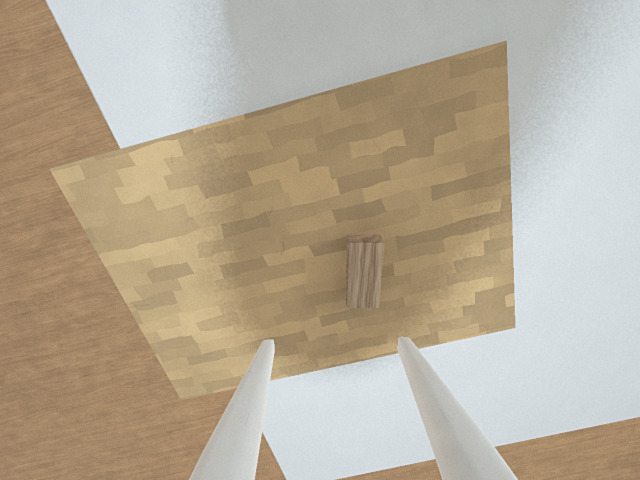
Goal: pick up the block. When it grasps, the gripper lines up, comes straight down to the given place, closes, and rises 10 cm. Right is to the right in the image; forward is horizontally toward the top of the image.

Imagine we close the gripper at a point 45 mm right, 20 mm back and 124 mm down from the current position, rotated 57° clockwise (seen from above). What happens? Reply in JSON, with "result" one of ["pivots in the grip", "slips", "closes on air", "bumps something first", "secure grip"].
{"result": "bumps something first"}
